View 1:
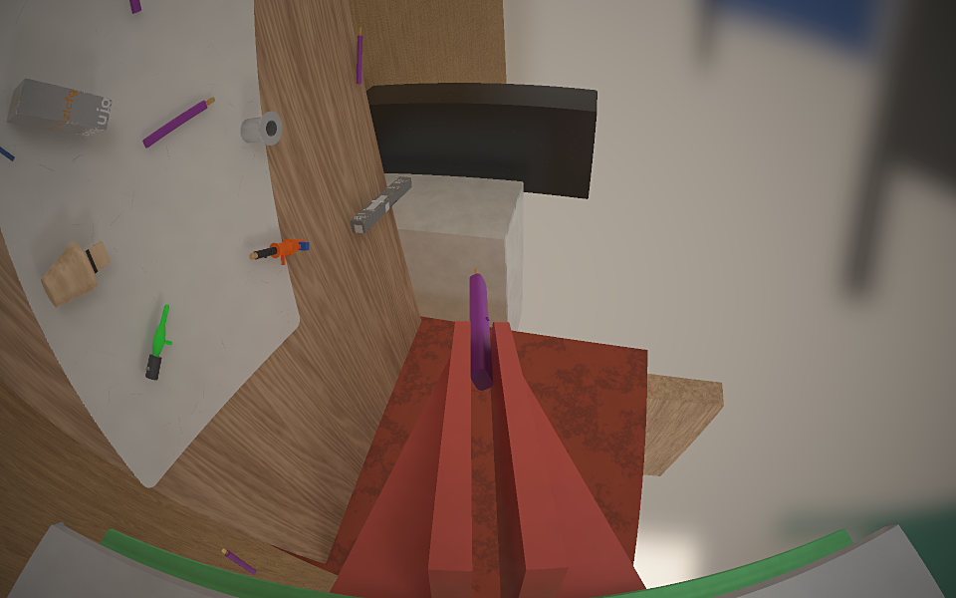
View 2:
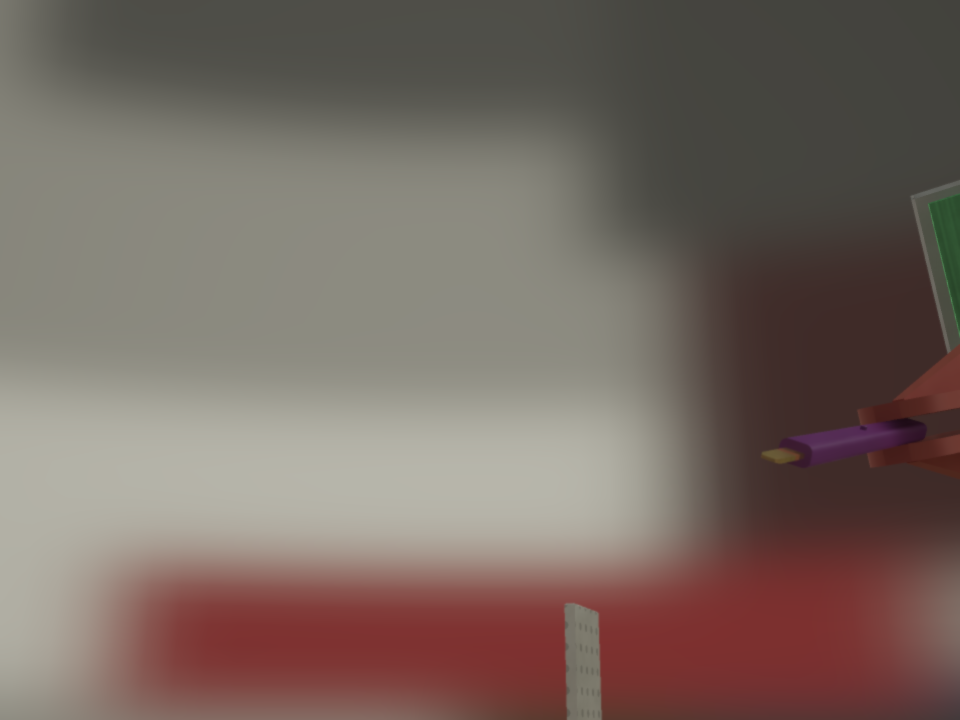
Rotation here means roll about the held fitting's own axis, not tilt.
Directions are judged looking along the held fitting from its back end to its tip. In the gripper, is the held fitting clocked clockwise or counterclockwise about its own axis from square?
counterclockwise

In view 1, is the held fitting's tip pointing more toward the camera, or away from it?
away

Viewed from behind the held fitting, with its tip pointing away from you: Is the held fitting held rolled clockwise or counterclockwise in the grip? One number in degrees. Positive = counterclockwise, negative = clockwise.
27.0

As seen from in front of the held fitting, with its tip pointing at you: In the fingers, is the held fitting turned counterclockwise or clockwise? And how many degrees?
clockwise, 27.0°
